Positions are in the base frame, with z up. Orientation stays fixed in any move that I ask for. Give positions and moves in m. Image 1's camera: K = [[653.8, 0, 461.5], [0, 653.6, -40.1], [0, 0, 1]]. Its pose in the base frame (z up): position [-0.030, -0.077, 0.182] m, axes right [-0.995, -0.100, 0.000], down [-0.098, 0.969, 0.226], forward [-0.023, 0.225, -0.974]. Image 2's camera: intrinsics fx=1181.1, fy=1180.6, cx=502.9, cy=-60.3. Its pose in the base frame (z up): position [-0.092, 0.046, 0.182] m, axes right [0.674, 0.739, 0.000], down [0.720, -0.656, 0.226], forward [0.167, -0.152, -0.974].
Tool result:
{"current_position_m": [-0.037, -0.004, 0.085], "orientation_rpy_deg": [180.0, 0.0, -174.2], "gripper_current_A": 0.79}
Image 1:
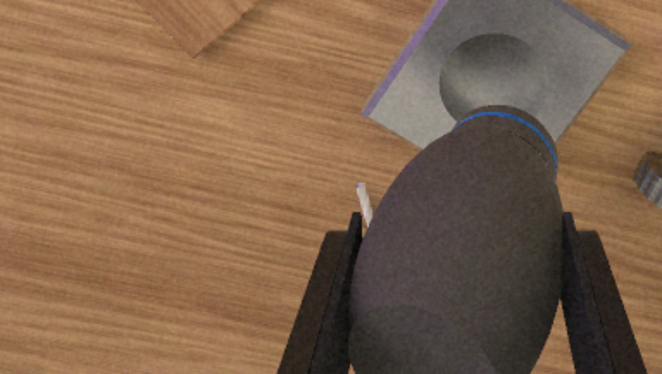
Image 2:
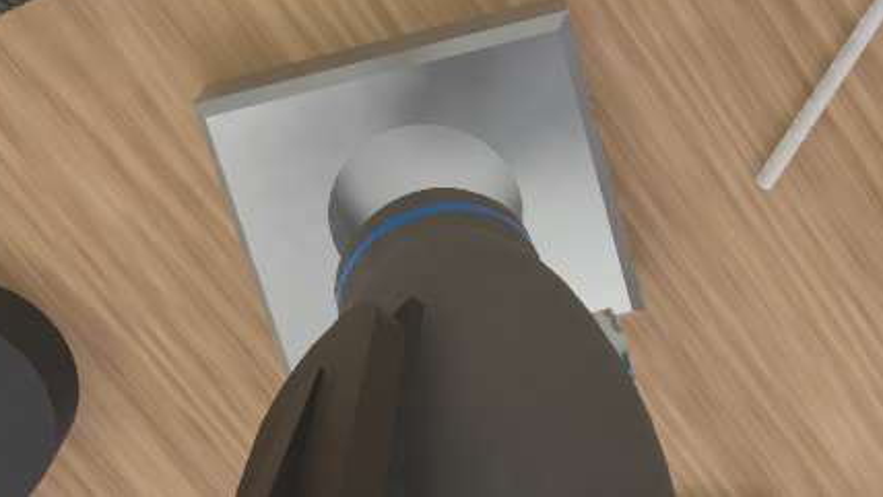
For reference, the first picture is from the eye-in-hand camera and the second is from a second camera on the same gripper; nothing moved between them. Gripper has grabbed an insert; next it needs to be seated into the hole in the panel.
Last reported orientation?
[180.0, 0.0, -174.2]
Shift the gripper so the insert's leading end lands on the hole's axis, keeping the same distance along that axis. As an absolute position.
[-0.035, -0.009, 0.085]
